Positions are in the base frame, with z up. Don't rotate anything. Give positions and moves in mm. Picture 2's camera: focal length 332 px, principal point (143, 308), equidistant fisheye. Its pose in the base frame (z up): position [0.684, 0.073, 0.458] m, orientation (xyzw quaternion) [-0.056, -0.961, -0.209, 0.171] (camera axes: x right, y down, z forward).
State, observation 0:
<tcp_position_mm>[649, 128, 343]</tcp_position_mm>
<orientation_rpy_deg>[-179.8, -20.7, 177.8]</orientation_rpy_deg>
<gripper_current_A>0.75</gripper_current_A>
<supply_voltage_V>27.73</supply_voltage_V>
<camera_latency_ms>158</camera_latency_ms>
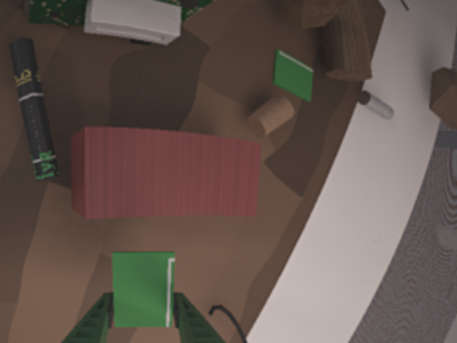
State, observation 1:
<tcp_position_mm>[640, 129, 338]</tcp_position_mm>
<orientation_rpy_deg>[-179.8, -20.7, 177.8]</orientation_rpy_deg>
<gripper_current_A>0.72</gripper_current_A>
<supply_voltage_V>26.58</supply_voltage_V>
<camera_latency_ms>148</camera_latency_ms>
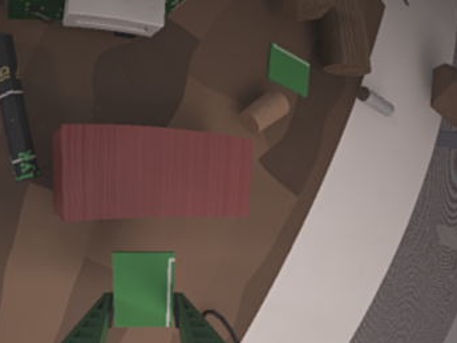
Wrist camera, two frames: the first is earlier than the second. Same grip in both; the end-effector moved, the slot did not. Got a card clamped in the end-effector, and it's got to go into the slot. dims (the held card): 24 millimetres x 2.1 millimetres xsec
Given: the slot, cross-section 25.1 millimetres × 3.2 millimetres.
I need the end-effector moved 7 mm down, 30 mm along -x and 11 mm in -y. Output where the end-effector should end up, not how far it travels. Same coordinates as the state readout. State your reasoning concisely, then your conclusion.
Now at [640, 129, 338]
Move by [-30, -11, -7]
x: 640 - 30 = 610
y: 129 - 11 = 118
z: 338 - 7 = 331
Final answer: [610, 118, 331]
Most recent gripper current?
0.72 A
